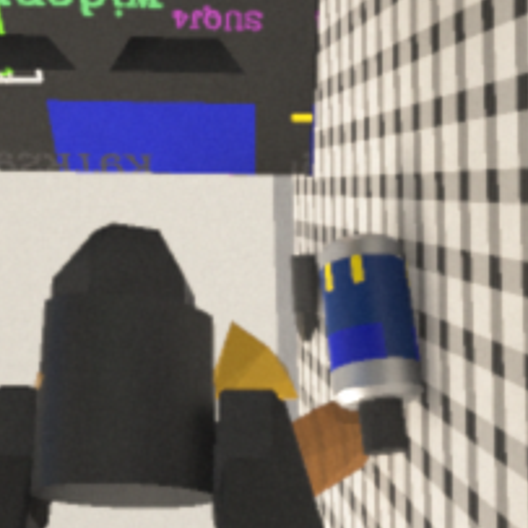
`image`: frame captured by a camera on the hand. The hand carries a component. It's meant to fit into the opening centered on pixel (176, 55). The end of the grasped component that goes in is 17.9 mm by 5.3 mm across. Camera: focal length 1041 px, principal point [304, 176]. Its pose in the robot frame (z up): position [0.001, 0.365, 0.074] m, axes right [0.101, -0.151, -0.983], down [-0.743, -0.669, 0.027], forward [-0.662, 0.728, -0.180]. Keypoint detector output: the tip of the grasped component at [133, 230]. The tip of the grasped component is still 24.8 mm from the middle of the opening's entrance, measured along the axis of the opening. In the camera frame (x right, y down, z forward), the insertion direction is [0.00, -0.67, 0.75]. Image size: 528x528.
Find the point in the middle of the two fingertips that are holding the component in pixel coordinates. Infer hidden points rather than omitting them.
[140, 397]
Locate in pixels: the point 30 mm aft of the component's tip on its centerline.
[127, 475]
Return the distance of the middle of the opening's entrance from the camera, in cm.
14.2 cm
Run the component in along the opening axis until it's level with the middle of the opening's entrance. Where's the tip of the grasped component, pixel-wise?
[155, 106]
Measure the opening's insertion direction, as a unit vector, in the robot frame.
[0.00, 0.99, -0.15]
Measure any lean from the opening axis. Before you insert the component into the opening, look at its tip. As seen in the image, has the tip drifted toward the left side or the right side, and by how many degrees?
The left side, 7 degrees
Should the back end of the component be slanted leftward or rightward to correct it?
It should be slanted leftward.
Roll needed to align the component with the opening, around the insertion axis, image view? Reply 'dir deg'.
ccw 23
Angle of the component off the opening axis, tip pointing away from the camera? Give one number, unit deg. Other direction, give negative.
-15
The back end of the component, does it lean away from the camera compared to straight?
Yes
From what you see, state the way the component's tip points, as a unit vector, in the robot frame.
[0.27, 0.96, -0.05]
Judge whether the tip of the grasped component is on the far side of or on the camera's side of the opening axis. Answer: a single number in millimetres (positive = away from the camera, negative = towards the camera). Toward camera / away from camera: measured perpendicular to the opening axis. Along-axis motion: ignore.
9.3
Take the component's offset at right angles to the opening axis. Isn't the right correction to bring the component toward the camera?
Yes
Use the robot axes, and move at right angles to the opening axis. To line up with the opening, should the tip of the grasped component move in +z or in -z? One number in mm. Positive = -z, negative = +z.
2.7
